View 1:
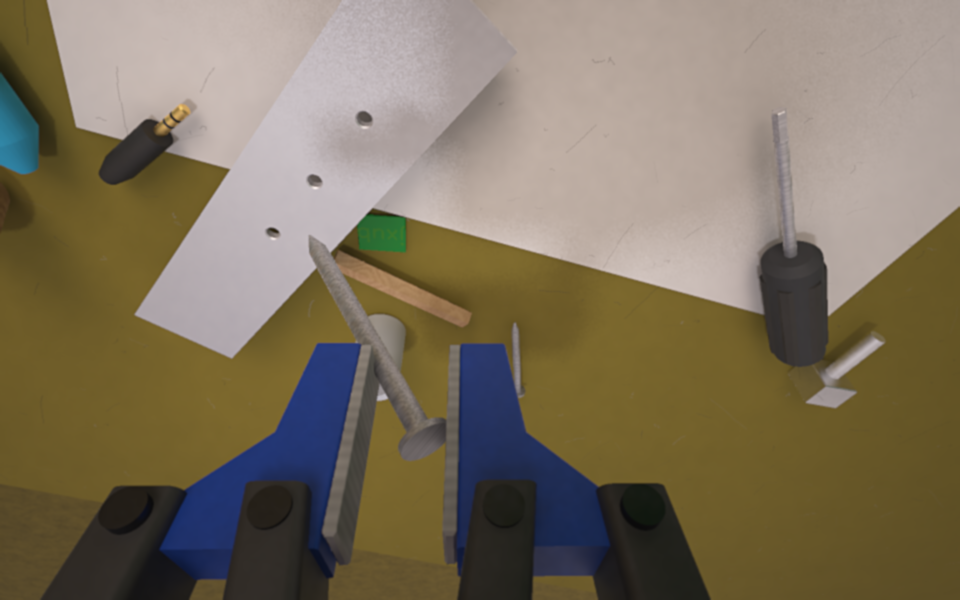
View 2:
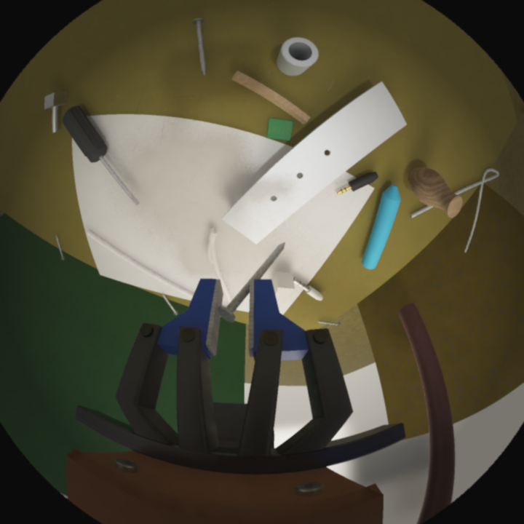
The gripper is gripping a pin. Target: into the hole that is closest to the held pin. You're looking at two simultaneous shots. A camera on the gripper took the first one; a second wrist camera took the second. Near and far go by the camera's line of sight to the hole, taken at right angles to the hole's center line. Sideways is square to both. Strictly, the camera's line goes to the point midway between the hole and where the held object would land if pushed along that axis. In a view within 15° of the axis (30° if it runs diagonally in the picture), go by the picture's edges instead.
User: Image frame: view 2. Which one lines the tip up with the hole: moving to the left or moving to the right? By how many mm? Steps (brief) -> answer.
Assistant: Tip at (284, 242), hole at (273, 198)
Gap along the axis ≈ 54.4 mm
Pushed straight in, it lands at (276, 198)
Its miss has a component of 2.9 px to the right
Scale that way ≈ 1.32 px/mm
Offset = 2.9 / 1.32 = 2.2 mm
=> Left, 2.2 mm
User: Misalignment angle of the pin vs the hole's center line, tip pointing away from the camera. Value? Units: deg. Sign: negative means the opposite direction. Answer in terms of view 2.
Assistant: 9
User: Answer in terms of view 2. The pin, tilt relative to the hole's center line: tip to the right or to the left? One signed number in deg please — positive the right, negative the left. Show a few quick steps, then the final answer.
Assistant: Tip at (284, 242)
50 mm back along its center line: (227, 312)
If it were straight, that would be at (298, 330)
The difference has a component of 67.9 px to the left
At about 2.8 px/mm, that's 67.9 / 2.8 = 24.3 mm
Its rear end leans asin(24.3 / 50) = 29° that way, so its tip points to the right
=> 29
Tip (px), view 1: (309, 235)
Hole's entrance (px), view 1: (364, 119)
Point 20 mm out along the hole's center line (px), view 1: (351, 153)
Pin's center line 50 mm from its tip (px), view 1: (421, 433)
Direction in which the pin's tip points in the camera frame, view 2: [0.49, -0.57, 0.66]
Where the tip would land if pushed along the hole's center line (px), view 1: (356, 119)
